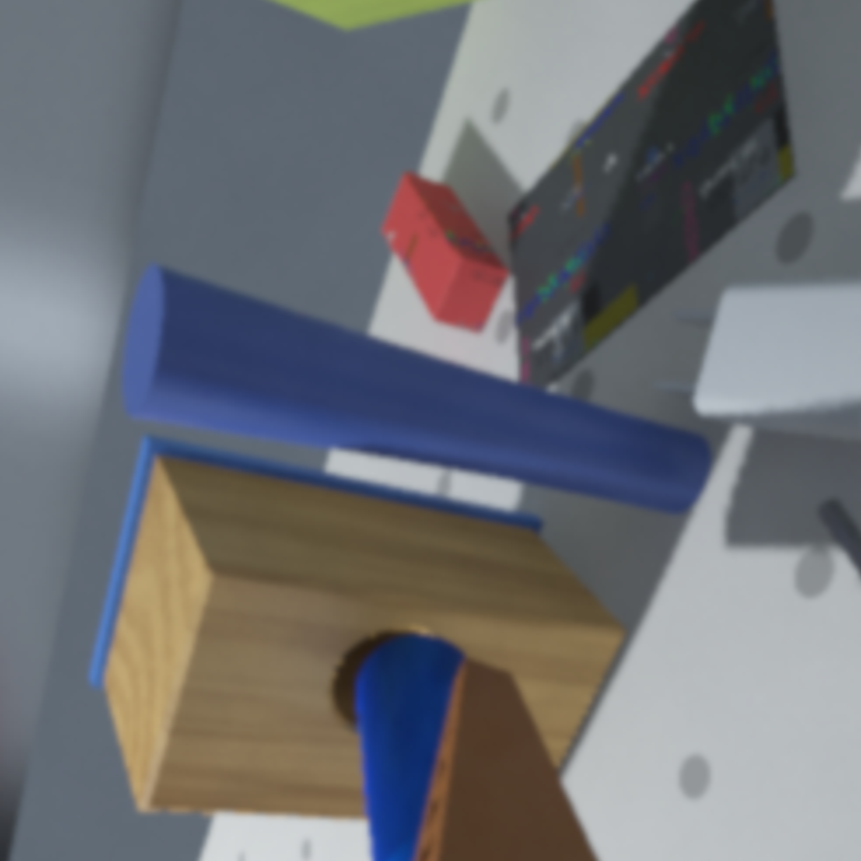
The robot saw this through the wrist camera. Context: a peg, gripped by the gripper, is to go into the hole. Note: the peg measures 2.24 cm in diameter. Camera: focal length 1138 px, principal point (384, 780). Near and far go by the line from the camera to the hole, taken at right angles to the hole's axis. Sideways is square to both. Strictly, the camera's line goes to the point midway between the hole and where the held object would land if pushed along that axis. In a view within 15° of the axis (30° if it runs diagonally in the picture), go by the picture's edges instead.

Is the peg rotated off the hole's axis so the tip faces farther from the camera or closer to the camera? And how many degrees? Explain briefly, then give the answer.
Tip at (416, 686)
30 mm back along its center line: (431, 759)
If it were straight, that would be at (478, 785)
The difference has a component of 39.5 px closer to the camera
At about 4.3 px/mm, that's 39.5 / 4.3 = 9.2 mm
Its tail end leans asin(9.2 / 30) = 18° that way, so its tip points farther from the camera
So: 18 degrees farther

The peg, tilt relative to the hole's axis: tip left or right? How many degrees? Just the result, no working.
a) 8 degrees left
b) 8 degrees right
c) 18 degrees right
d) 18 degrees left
b

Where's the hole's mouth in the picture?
(391, 683)

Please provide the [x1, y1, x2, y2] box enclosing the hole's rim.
[333, 631, 447, 733]

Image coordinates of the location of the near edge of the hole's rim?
(365, 642)

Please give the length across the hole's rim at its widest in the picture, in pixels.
121

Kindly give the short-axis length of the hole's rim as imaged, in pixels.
93

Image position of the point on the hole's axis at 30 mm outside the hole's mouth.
(448, 778)

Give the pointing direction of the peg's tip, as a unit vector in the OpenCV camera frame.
[-0.06, -0.47, 0.88]

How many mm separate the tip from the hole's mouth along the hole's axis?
7.4 mm

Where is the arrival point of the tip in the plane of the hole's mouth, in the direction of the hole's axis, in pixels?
(402, 665)
